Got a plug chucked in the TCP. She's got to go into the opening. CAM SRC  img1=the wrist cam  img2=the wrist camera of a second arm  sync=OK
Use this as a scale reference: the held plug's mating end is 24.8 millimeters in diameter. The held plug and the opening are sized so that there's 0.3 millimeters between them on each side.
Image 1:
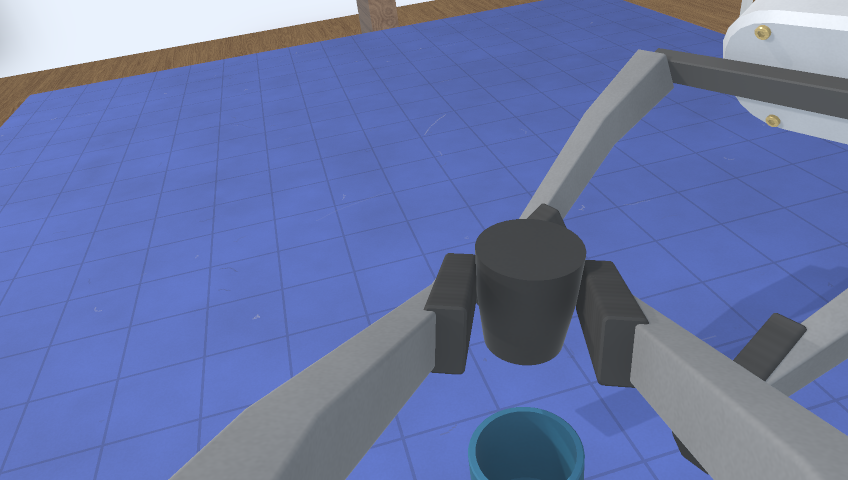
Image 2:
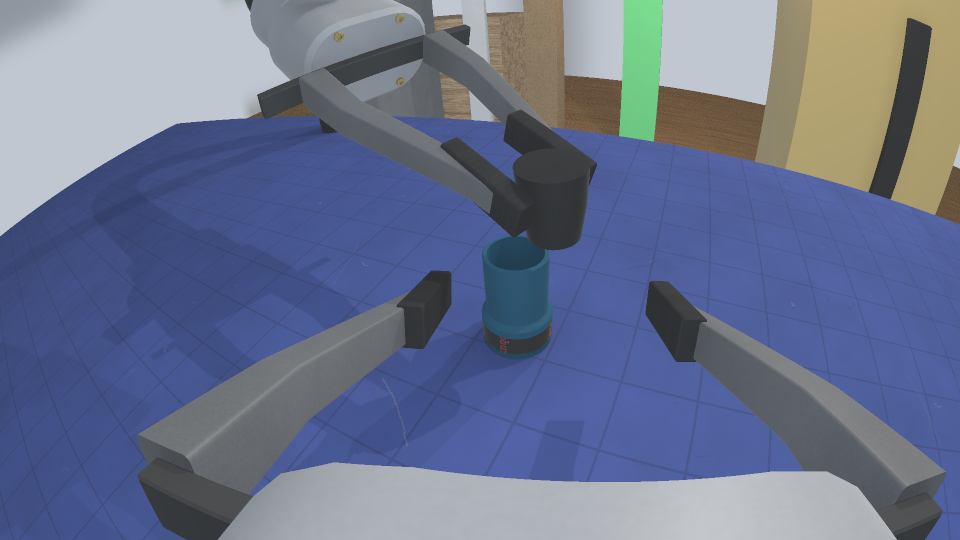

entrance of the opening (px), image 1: (525, 450)
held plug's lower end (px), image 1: (523, 337)
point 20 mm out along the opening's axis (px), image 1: (523, 395)
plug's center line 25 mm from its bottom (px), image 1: (529, 259)
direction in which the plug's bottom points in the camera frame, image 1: [0.03, 0.83, 0.55]
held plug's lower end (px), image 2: (554, 232)
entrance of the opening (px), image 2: (515, 252)
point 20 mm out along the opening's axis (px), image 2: (514, 211)
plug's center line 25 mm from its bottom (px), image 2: (551, 173)
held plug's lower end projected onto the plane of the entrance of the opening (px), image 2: (552, 273)
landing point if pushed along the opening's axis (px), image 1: (525, 387)
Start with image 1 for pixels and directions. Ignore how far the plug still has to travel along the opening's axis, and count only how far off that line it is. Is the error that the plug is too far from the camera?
Yes
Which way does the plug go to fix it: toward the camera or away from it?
Toward the camera, 21.1 mm.
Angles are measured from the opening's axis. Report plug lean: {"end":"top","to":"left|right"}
{"end":"top","to":"right"}
